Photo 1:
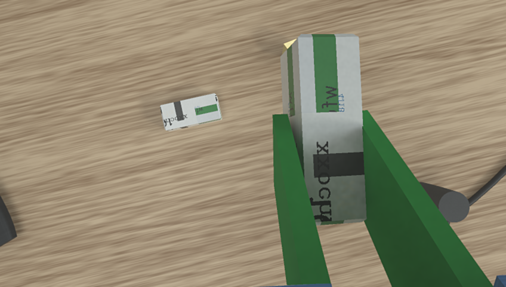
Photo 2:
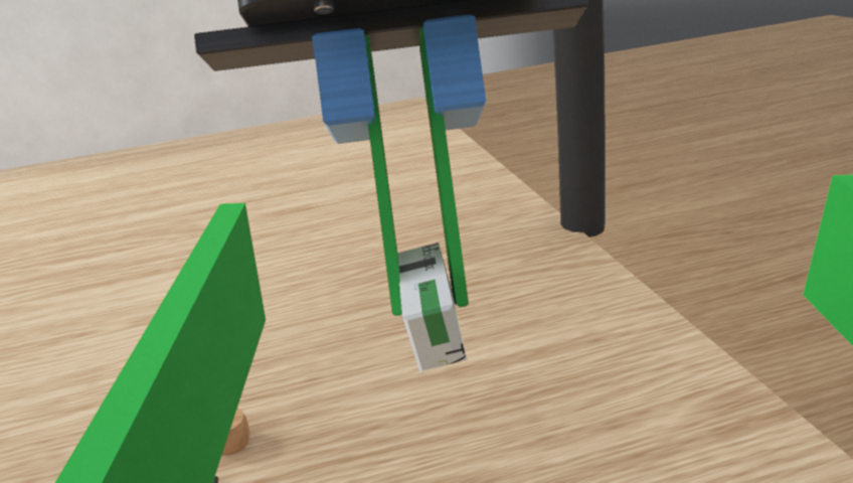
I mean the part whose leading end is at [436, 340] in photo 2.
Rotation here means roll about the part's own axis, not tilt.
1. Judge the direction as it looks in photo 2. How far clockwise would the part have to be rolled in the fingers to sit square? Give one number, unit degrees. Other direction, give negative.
+8
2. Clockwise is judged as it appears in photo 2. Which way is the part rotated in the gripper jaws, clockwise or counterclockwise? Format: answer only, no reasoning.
counterclockwise
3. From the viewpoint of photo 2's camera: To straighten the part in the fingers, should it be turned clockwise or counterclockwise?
clockwise
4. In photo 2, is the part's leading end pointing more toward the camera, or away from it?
toward
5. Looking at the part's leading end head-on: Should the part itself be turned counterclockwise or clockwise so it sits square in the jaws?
clockwise
